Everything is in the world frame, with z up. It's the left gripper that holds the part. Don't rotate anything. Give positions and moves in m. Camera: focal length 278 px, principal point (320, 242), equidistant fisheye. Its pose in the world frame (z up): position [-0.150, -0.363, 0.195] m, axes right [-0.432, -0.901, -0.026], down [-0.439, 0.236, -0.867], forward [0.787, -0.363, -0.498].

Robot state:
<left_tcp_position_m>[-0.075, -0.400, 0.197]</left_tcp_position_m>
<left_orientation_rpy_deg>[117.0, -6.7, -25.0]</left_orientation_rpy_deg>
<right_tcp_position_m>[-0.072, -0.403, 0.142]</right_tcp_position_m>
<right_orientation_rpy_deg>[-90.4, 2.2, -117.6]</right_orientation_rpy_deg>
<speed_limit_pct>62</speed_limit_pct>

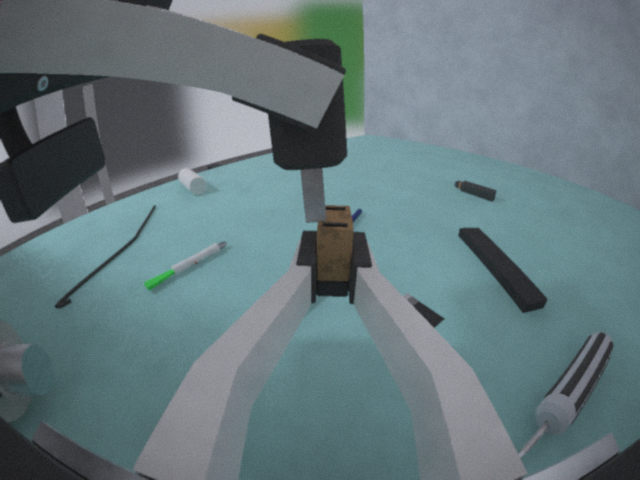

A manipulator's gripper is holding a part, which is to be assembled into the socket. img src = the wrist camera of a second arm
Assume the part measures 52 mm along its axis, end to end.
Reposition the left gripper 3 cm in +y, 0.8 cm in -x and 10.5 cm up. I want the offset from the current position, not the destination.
[-0.008, 0.030, 0.105]
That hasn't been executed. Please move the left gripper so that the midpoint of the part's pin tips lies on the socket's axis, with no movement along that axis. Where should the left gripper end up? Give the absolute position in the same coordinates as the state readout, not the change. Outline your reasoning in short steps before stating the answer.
Now at [-0.075, -0.400, 0.197]
Move by [-0.003, -0.005, 0.000]
x: -0.075 - 0.003 = -0.078
y: -0.400 - 0.005 = -0.405
z: 0.197 + 0.000 = 0.197
Answer: [-0.078, -0.405, 0.197]
